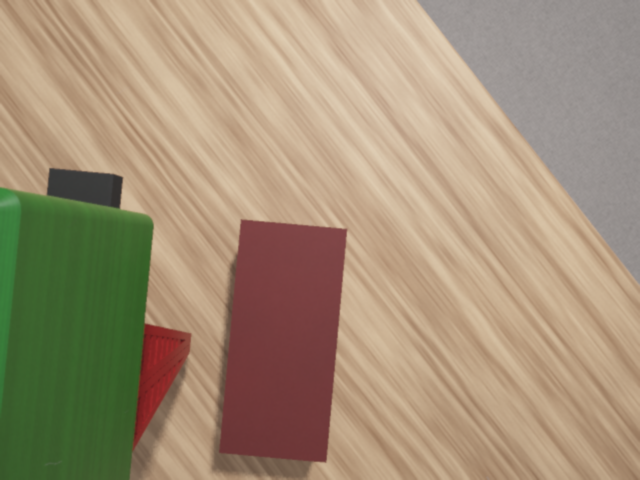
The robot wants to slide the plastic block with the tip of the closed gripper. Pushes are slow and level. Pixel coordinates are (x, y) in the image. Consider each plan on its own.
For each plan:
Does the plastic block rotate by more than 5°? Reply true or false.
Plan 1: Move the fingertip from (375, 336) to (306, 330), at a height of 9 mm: false
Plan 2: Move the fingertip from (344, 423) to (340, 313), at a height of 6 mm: false
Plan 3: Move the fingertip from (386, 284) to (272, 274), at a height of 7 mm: true
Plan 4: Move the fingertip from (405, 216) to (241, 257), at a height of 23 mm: true
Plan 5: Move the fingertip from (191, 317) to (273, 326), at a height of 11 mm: false
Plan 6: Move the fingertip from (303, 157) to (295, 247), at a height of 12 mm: false
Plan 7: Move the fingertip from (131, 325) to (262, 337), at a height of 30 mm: false
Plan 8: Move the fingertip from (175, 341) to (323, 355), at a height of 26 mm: true
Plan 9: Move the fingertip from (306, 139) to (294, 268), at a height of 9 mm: false
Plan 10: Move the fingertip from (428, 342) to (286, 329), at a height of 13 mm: false
